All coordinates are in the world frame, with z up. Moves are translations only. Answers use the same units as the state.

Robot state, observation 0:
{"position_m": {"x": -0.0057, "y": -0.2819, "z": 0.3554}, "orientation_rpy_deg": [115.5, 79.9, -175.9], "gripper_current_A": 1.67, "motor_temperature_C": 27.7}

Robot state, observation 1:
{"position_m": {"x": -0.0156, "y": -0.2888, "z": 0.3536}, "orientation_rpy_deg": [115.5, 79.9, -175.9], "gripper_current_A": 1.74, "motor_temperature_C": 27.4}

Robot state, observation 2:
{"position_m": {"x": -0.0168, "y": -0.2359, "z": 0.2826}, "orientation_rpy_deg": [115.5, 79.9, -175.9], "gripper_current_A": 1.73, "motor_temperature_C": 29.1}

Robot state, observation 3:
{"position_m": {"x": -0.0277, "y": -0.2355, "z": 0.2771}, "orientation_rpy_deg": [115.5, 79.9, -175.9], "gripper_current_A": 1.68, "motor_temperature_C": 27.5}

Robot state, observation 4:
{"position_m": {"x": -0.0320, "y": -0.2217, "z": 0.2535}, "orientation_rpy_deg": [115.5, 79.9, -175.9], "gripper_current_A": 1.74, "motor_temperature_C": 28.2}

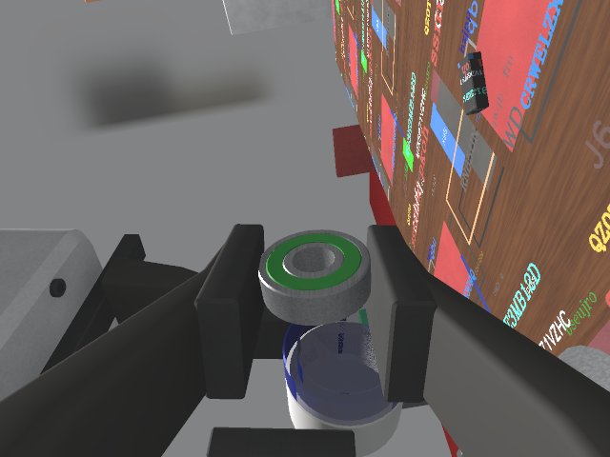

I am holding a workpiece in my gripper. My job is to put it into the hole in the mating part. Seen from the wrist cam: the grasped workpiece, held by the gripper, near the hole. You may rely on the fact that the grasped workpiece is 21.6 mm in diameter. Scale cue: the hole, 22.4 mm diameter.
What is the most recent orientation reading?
[115.5, 79.9, -175.9]
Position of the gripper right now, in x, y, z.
{"x": -0.0320, "y": -0.2217, "z": 0.2535}
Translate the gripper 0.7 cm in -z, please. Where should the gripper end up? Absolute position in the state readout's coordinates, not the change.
{"x": -0.0320, "y": -0.2217, "z": 0.2465}
